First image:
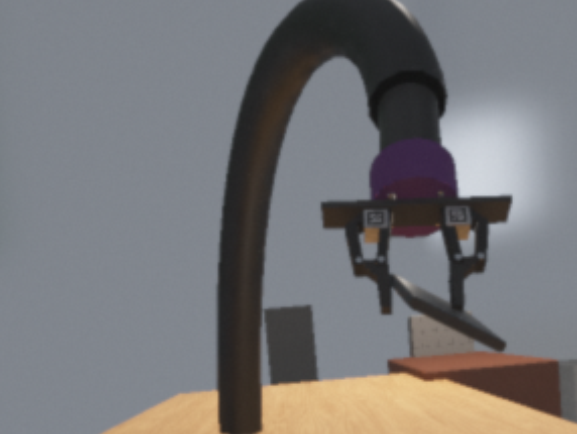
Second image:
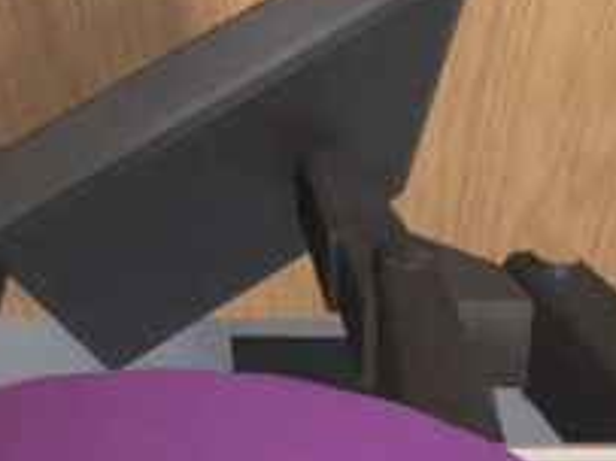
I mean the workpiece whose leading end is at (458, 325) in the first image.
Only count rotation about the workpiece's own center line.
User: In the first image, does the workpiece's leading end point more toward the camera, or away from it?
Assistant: toward
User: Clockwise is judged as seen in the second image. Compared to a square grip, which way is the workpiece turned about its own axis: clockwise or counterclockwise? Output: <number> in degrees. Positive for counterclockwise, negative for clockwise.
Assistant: 29.1
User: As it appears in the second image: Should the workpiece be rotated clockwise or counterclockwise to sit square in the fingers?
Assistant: clockwise
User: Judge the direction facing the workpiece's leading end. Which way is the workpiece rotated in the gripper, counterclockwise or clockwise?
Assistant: clockwise
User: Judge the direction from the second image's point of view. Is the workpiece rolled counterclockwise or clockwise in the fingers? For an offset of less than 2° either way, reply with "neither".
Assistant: counterclockwise
